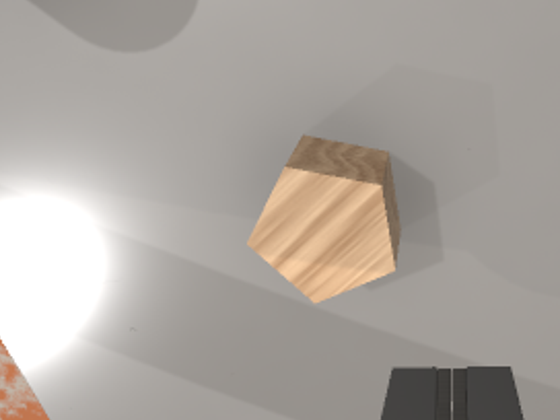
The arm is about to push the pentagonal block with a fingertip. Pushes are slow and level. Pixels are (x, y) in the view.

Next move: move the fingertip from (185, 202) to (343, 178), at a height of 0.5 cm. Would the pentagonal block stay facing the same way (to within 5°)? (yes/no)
no
